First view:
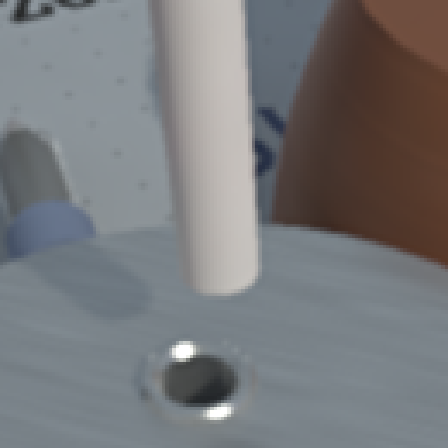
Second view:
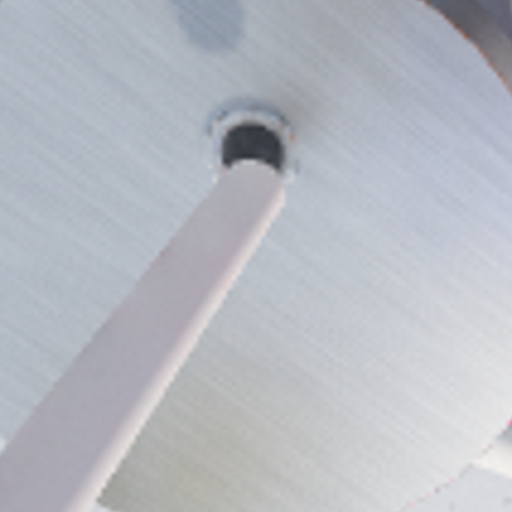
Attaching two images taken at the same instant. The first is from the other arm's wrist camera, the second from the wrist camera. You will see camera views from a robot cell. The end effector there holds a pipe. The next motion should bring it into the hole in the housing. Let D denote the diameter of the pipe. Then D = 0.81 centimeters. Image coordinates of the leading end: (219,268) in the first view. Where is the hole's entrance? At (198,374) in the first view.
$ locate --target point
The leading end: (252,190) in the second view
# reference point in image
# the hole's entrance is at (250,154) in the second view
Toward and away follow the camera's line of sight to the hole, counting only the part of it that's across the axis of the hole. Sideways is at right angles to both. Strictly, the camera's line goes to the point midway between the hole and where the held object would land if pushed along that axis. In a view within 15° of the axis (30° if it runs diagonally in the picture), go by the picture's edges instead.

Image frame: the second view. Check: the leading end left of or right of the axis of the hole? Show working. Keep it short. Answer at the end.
Leading end at (252,190), hole at (250,154)
Gap along the axis ≈ 14.0 mm
Pushed straight in, it lands at (270,156)
Its miss has a component of 18.3 px right
Scale that way ≈ 7.68 px/mm
Offset = 18.3 / 7.68 = 2.4 mm
Final answer: Right
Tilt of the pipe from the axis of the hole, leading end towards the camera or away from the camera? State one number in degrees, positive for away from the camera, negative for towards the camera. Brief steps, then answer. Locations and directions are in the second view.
Leading end at (252,190)
50 mm back along its center line: (126,367)
If it were straight, that would be at (156,366)
The difference has a component of 14.0 px away from the camera
At about 9.56 px/mm, that's 14.0 / 9.56 = 1.5 mm
Its back end leans asin(1.5 / 50) = 2° that way, so its leading end points towards the camera
Final answer: -2
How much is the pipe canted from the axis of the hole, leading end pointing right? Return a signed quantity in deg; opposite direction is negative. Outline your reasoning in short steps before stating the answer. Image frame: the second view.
Leading end at (252,190)
50 mm back along its center line: (126,367)
If it were straight, that would be at (156,366)
The difference has a component of 25.9 px left
At about 11.14 px/mm, that's 25.9 / 11.14 = 2.3 mm
Its back end leans asin(2.3 / 50) = 3° that way, so its leading end points right
Final answer: 3
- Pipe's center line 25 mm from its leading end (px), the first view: (199,47)
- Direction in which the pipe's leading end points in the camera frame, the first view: [0.02, 0.64, 0.77]
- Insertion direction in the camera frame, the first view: [-0.03, 0.66, 0.75]
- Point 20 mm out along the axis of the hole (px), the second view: (221,204)
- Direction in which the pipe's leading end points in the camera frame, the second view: [0.03, -0.40, 0.92]
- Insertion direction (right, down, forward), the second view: [-0.02, -0.40, 0.92]
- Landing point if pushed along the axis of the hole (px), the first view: (221,370)
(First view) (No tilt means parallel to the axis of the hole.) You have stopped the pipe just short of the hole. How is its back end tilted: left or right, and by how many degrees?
Left, 3°
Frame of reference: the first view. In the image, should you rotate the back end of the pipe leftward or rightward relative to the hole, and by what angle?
Rightward, 3°
